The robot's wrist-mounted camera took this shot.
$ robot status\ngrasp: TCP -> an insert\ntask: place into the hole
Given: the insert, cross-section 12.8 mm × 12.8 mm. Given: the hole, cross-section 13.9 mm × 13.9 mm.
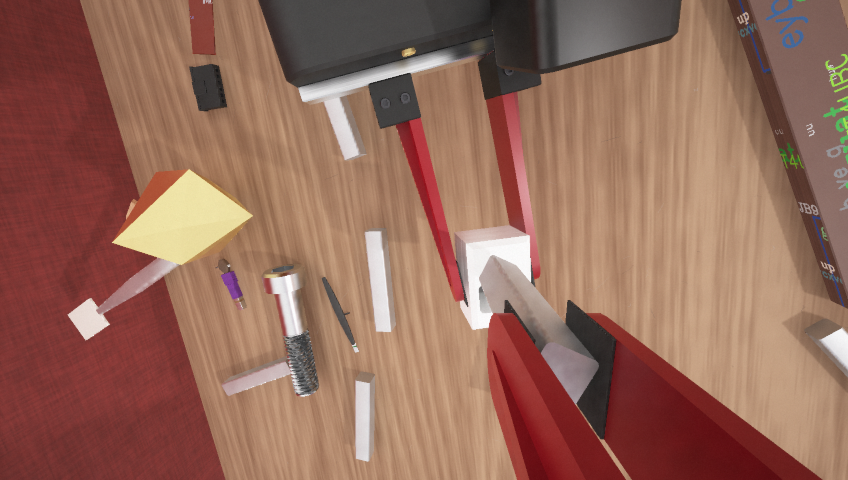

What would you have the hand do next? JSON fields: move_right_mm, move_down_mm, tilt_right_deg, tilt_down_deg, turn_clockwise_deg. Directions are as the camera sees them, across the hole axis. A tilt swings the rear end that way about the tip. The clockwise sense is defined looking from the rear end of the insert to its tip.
{"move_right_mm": 2.4, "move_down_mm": 15.2, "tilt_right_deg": 8, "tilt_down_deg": 0, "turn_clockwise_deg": -30}
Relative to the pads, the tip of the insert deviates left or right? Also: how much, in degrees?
right, 2 degrees
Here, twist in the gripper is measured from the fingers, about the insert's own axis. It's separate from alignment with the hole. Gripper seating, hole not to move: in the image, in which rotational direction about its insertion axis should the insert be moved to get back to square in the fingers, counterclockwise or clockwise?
Counterclockwise
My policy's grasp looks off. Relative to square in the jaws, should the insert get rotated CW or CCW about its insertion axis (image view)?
CCW
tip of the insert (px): [498, 273]
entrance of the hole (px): [494, 298]
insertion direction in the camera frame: [-0.11, -0.23, 0.97]
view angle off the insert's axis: 20 degrees
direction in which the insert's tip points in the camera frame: [0.02, -0.23, 0.97]
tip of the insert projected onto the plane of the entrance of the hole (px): [490, 266]
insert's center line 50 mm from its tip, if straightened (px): [552, 325]
